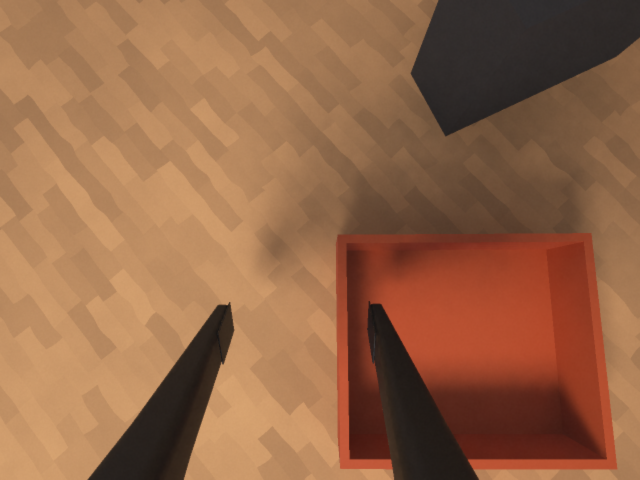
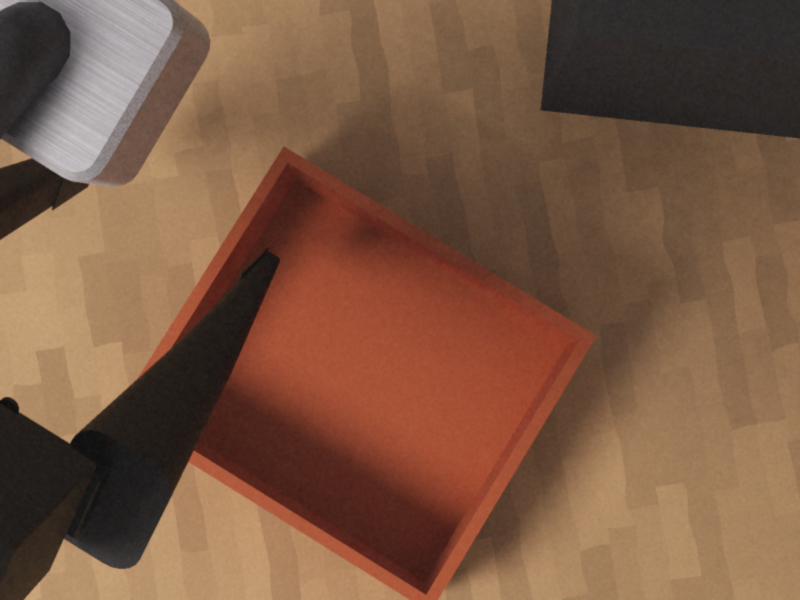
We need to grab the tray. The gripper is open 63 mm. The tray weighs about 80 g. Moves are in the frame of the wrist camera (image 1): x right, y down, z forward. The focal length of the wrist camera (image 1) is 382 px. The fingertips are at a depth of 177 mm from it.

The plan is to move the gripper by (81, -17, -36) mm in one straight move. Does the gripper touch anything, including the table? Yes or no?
No

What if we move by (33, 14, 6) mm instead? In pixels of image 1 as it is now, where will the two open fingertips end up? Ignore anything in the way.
(304, 343) and (436, 342)

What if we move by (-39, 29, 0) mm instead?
(148, 377) and (283, 377)

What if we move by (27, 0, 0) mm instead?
(291, 316) and (426, 315)

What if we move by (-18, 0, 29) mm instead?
(212, 305) and (328, 305)
